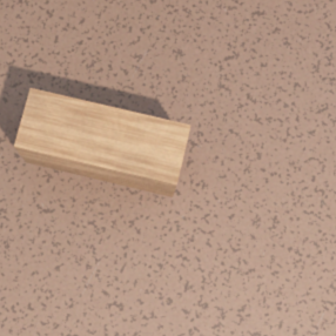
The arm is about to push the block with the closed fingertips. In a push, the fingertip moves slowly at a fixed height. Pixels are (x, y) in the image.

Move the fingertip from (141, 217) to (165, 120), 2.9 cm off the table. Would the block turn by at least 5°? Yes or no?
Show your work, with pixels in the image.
In the image, it goes mostly up.
The center of mass is at (104, 144).
The push's line passes right of the center of mass.
Pushing up, right of the center of mass, turns it counterclockwise.
Answer: Yes
